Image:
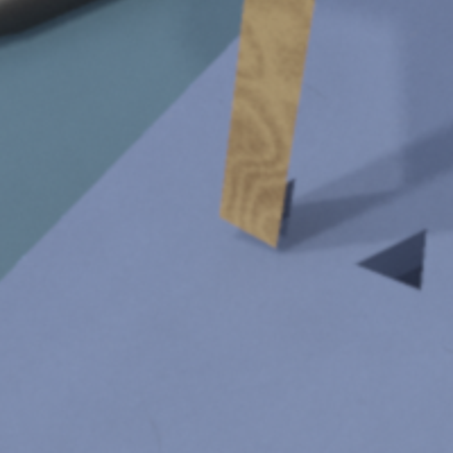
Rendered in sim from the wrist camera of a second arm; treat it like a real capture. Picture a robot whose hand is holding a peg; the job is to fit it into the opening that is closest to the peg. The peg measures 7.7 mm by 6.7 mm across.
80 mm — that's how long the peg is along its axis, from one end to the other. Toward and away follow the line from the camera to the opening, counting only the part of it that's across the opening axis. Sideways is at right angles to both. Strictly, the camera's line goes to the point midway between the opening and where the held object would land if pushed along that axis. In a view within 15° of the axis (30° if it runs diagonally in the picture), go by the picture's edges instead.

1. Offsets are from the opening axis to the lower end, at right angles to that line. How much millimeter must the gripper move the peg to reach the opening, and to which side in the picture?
2 mm to the right
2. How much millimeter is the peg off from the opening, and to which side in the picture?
2 mm to the left
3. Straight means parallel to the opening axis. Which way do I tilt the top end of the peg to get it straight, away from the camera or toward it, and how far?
Away from the camera, 9 degrees
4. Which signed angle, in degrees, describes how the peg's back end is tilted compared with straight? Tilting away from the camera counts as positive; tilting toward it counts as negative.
-9°
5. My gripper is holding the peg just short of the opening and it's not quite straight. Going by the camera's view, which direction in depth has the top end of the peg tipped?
Toward the camera
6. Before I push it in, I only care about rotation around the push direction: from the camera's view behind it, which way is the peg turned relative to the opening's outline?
Counterclockwise
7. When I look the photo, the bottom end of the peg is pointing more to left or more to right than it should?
left
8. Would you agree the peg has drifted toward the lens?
Yes
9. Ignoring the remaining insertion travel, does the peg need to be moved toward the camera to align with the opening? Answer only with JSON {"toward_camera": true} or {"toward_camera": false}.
{"toward_camera": false}
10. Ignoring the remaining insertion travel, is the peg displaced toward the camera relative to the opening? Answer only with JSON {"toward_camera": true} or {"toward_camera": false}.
{"toward_camera": true}
